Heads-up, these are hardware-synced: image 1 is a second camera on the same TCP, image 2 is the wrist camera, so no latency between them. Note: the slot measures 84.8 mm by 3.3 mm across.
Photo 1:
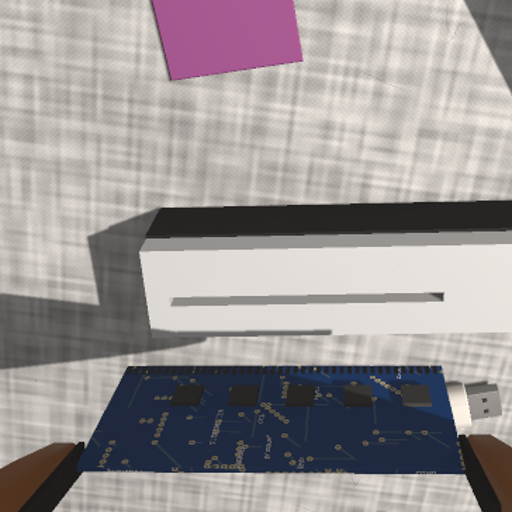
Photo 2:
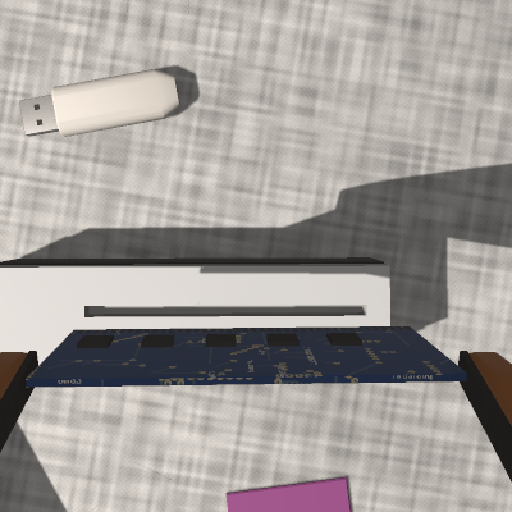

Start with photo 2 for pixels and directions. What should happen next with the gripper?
Tilt the held PCB's tail end 4 degrees toward the top of the picture, pivoting on its leading end. Move the held PCB 5.1 mm to the left. Then guide it straight in.
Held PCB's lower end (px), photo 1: [283, 367]
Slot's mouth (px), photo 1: [306, 299]
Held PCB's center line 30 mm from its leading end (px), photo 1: [271, 446]
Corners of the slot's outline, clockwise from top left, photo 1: [170, 297], [442, 292], [442, 301], [171, 306]
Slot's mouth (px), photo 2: [225, 310]
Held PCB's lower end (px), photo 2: [243, 330]
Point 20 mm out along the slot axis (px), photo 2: [224, 322]
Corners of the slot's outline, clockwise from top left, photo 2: [85, 306], [365, 304], [365, 315], [85, 317]
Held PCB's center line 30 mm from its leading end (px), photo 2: [247, 368]
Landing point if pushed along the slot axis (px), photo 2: [242, 310]
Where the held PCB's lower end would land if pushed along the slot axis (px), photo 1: [289, 299]

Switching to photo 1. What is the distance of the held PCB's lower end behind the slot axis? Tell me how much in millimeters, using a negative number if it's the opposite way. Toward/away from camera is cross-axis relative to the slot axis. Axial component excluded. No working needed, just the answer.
0.6

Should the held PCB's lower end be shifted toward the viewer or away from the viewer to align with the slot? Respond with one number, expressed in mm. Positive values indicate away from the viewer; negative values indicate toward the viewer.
-0.6
